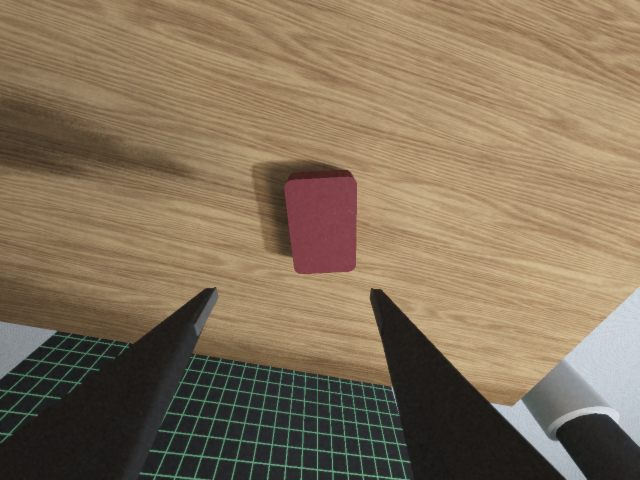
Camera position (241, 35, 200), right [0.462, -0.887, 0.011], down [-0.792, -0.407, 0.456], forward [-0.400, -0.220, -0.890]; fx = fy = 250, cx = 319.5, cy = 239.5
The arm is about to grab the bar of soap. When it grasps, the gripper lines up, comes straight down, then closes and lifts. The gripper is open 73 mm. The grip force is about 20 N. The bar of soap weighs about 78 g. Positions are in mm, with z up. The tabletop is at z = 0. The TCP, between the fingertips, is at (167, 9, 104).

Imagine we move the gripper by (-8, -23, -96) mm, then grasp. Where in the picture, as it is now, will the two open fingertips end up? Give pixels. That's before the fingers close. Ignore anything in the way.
(280, 236) and (366, 237)

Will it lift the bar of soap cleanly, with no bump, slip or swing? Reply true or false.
true

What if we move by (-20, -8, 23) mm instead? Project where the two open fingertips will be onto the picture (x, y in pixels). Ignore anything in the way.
(202, 366) and (370, 366)

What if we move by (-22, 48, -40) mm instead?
(154, 247) and (273, 248)

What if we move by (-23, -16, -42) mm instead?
(252, 284) and (359, 285)

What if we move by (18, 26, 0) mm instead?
(171, 240) and (342, 241)

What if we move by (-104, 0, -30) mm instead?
(190, 364) and (288, 364)

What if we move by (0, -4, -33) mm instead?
(243, 259) and (364, 260)

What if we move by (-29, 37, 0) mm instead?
(127, 306) and (276, 307)

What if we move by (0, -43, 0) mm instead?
(298, 322) and (439, 322)
